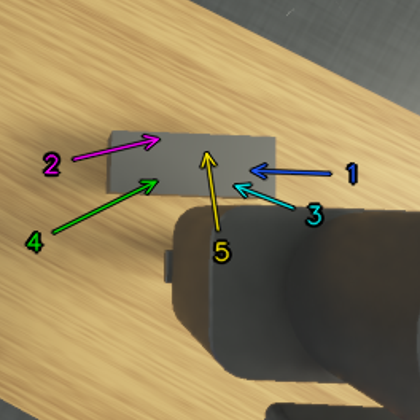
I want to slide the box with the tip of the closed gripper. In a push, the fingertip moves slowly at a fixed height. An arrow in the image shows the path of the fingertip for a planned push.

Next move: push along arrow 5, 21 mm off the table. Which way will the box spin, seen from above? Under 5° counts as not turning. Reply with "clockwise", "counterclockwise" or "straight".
counterclockwise
